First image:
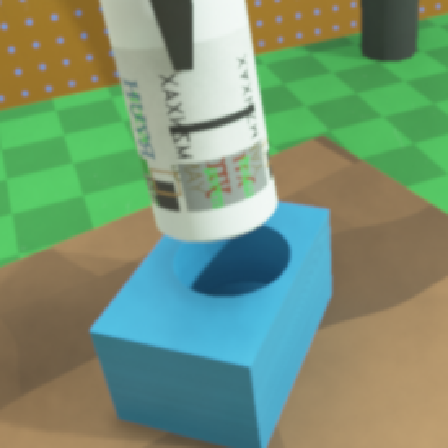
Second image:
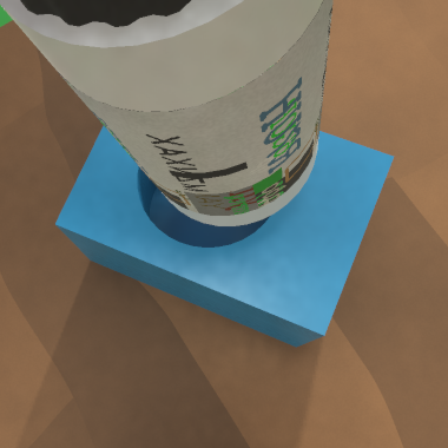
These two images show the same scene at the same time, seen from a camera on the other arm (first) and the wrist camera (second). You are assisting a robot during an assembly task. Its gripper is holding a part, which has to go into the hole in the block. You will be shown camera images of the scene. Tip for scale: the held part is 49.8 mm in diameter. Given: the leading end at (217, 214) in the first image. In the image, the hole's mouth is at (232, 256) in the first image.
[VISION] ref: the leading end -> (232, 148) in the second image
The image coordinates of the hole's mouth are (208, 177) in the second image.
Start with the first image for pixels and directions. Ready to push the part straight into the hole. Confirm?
Not yet. Tilt the part's rear end 2.8 degrees right and 10.0 degrees to the near side, pivoting on its leading end. Shift the part 4 mm right and 7 mm to the far side. Then push it straight in.
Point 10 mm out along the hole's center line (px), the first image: (230, 239)
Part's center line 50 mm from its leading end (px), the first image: (193, 98)
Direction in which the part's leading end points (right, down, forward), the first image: [0.12, 0.88, 0.45]
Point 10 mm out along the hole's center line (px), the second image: (208, 165)
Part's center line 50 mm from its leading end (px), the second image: (202, 54)
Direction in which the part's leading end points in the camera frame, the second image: [0.25, 0.13, 0.96]
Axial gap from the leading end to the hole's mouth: 29 mm
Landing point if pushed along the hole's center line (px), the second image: (228, 184)
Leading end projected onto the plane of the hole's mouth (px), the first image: (225, 267)

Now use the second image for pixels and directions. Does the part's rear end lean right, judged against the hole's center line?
No

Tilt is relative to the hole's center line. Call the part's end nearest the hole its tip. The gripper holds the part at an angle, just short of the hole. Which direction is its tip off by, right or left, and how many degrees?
Right, 9.5 degrees
